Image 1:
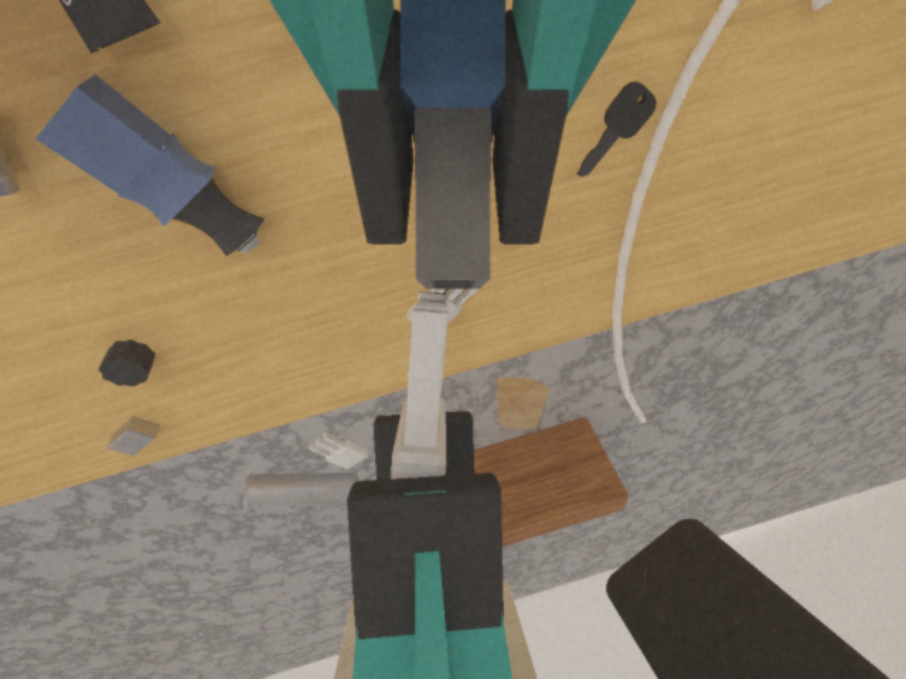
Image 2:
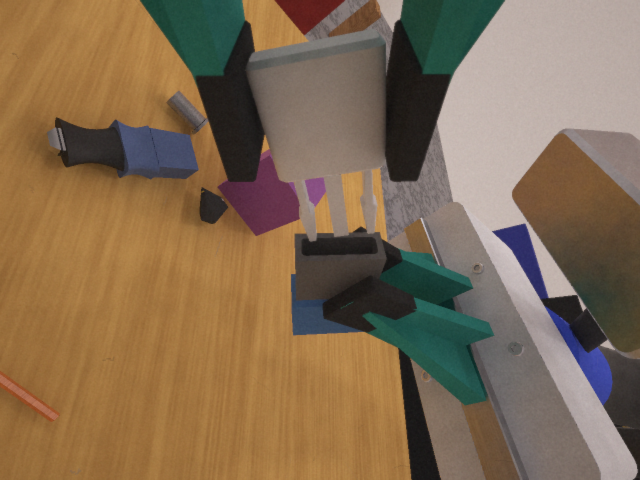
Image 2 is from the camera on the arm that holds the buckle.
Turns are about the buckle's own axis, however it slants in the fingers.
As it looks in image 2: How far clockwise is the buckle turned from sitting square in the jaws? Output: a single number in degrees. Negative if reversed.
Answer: -2
